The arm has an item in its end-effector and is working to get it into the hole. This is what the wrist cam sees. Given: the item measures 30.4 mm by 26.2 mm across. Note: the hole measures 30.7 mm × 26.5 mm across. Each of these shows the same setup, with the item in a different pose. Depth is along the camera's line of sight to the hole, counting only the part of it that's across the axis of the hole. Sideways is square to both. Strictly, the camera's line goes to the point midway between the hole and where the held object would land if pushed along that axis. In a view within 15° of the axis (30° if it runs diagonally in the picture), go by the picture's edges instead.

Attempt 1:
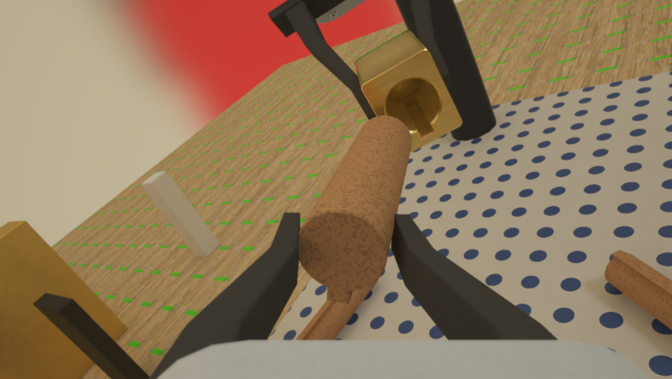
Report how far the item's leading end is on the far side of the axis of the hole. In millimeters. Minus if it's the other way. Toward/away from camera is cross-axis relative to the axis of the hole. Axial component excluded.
8
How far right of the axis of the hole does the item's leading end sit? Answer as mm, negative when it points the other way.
-19
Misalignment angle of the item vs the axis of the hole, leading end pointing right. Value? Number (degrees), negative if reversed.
10
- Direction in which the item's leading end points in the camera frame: [0.21, -0.39, 0.90]

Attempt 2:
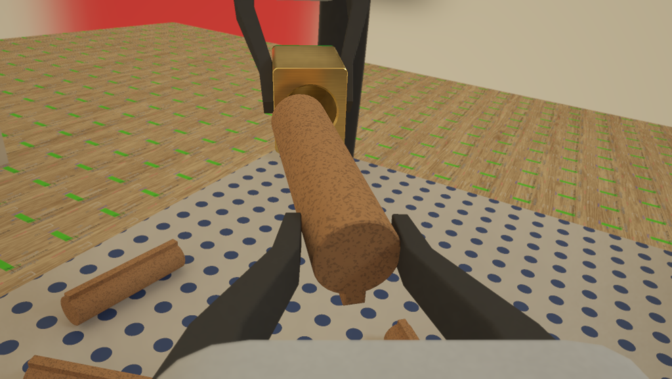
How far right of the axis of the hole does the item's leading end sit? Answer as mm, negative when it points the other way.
-6
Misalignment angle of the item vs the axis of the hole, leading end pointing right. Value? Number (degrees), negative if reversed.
-6
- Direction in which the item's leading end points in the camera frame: [-0.23, -0.50, 0.84]

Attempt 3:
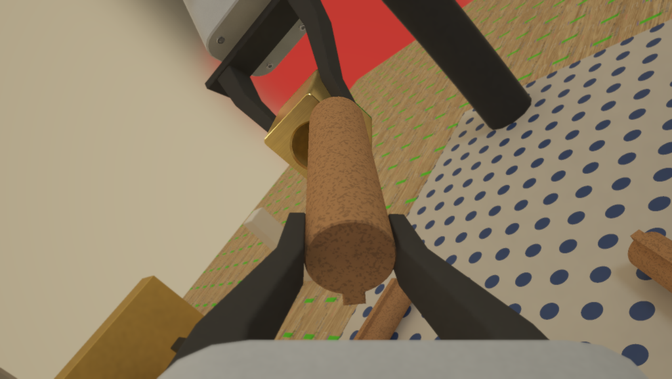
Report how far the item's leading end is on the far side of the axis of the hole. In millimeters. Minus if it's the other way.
-15
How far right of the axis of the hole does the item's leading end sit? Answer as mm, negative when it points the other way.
6
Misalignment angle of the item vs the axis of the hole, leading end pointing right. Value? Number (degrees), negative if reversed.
-6
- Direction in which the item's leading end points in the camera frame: [-0.04, -0.49, 0.87]

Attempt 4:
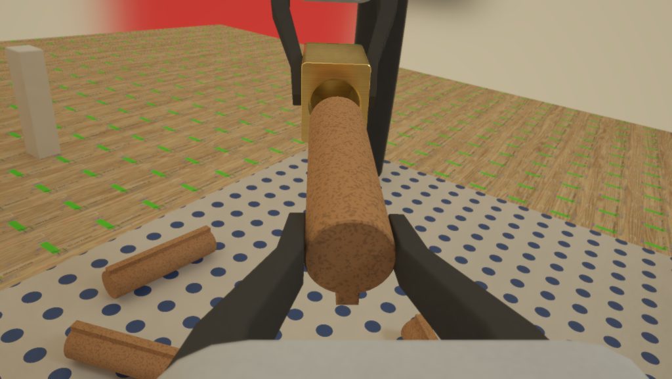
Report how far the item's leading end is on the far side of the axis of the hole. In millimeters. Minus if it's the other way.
0
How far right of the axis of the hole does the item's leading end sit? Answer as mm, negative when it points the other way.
0
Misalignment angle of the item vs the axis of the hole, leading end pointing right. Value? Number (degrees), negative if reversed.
0
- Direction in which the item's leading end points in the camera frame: [-0.04, -0.49, 0.87]

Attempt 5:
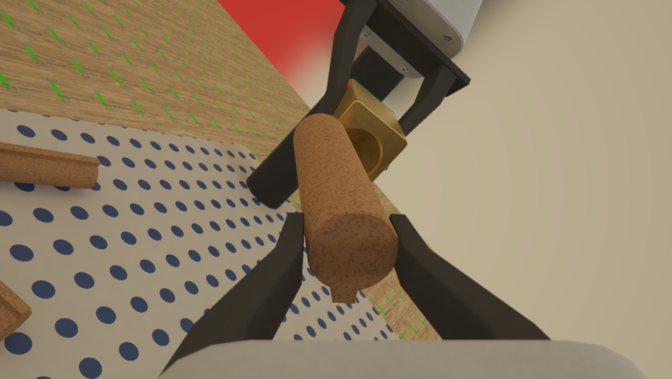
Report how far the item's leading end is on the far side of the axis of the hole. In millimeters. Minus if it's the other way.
-10
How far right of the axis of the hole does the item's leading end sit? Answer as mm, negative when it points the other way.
-16
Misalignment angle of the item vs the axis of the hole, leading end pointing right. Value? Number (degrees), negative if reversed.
-5
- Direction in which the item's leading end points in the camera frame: [-0.12, -0.40, 0.91]

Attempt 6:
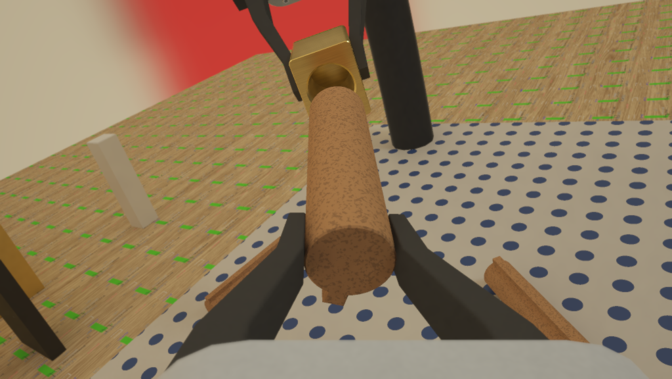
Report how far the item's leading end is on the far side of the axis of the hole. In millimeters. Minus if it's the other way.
-2
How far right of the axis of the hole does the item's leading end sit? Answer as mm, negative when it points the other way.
2
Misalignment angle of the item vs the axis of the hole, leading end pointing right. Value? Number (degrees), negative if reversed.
0
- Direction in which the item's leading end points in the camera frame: [-0.03, -0.54, 0.84]
